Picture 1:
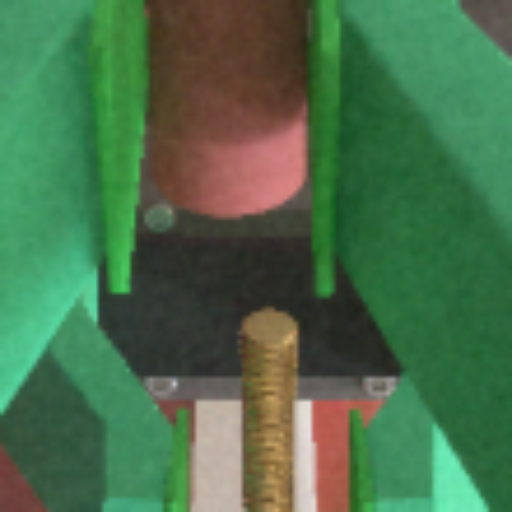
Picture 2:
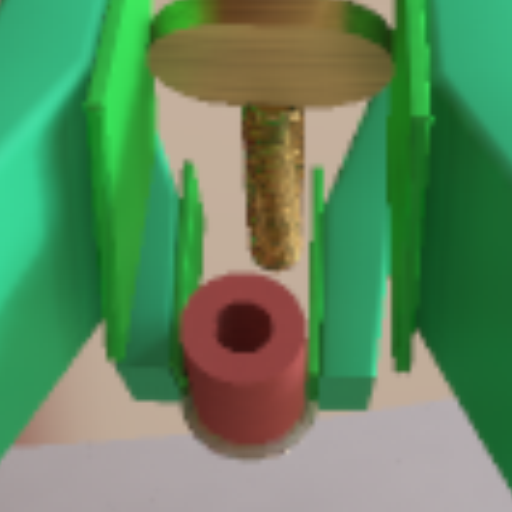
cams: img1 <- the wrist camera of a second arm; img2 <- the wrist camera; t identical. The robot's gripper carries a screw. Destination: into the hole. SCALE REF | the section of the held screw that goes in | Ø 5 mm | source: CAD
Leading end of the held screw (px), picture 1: (268, 326)
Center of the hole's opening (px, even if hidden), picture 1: (228, 170)
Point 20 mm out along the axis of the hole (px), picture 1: (231, 337)
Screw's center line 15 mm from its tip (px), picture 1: (269, 436)
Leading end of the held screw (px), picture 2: (275, 249)
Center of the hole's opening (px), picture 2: (243, 327)
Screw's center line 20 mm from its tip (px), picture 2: (273, 161)
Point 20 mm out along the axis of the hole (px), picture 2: (237, 256)
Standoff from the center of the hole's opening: 16.2 mm
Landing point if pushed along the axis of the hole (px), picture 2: (277, 307)
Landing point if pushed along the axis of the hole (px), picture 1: (268, 187)

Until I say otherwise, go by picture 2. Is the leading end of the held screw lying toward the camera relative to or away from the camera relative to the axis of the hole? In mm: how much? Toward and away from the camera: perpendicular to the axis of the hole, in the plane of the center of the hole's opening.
2.1 mm away

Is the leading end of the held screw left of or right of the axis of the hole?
Right

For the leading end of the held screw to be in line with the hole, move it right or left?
Left

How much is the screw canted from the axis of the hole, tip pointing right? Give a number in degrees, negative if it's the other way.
0
